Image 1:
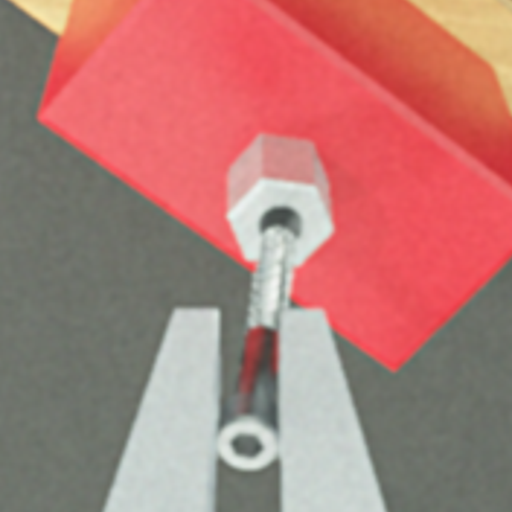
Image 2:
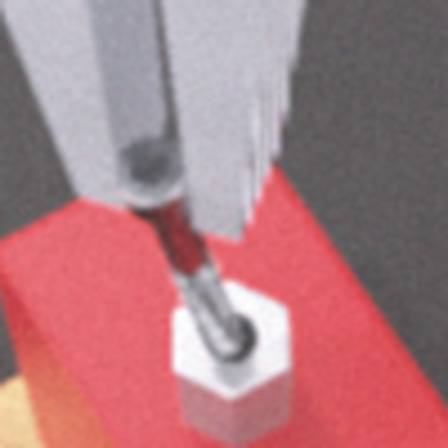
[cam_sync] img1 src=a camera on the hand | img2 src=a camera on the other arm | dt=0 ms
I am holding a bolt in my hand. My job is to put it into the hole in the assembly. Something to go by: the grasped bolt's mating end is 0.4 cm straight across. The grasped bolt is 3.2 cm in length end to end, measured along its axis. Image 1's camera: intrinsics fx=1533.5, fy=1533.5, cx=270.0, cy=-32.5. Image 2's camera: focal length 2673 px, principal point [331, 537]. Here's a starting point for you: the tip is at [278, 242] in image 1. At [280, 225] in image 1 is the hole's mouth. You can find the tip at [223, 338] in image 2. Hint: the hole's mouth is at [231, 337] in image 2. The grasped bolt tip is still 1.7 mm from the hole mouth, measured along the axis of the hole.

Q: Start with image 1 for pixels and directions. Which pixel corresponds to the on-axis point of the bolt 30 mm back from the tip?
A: [249, 429]

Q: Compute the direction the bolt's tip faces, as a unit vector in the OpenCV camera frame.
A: [0.10, -0.42, 0.90]

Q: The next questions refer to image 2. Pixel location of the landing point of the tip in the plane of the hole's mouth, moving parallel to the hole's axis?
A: [223, 346]

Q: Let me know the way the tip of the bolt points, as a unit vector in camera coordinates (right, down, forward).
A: [0.14, 0.35, 0.93]

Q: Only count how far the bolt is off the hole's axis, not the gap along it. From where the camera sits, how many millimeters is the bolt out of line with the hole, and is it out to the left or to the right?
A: 0.7 mm, to the left

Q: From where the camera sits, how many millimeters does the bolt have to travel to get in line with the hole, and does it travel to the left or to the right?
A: 0.7 mm, to the right

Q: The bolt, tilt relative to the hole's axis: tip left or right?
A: Right

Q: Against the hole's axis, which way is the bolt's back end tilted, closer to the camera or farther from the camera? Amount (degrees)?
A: Closer, 1.3°

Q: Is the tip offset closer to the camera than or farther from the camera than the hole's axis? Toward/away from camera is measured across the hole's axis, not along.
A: Closer

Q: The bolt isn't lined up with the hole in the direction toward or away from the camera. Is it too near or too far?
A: Too near

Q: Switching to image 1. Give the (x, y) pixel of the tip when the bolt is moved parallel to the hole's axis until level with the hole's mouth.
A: [278, 234]

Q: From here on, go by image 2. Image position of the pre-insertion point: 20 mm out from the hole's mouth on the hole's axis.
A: [220, 228]

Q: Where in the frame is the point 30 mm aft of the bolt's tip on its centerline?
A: [155, 181]

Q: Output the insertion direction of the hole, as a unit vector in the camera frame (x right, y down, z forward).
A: [0.01, 0.38, 0.92]

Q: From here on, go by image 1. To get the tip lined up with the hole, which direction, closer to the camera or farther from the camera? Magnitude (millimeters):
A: Closer, 1.1 mm

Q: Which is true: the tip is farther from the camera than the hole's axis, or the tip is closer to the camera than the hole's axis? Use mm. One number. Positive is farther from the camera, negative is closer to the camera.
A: 1.1
